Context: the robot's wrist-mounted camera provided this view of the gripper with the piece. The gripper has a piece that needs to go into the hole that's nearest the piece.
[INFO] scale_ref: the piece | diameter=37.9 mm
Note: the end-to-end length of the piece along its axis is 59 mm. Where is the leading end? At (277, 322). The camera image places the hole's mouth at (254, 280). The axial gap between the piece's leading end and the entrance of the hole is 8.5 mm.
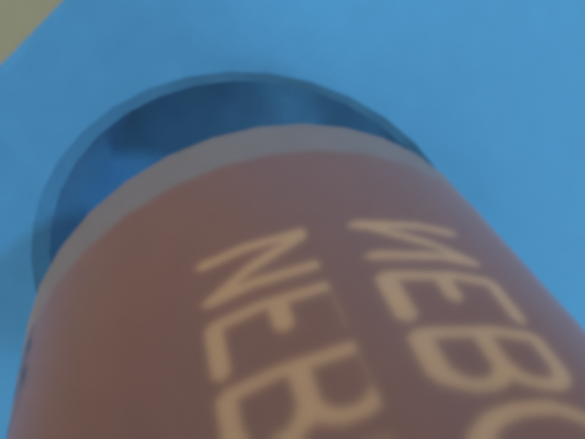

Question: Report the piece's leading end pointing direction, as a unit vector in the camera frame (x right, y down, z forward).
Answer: [-0.34, -0.37, 0.86]
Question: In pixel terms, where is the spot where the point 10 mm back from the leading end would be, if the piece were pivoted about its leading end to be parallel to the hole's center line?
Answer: (259, 404)
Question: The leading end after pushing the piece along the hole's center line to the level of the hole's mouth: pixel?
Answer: (289, 270)
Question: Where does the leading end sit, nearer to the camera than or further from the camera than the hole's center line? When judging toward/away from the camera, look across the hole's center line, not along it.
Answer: nearer
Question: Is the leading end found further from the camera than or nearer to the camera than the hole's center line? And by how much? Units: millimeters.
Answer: 2.0 mm nearer
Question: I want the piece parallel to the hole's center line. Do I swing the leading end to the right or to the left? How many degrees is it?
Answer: 18 degrees right
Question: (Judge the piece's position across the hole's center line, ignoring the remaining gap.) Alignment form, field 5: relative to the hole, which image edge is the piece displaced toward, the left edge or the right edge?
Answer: Right edge
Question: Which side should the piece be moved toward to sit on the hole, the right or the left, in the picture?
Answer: left
